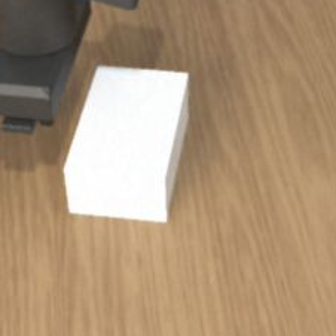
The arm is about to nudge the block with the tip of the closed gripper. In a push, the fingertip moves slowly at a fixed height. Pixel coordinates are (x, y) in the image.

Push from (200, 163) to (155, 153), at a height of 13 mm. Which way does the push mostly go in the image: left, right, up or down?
left

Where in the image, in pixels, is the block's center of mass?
(130, 140)

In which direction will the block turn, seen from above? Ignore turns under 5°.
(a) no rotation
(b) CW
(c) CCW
a
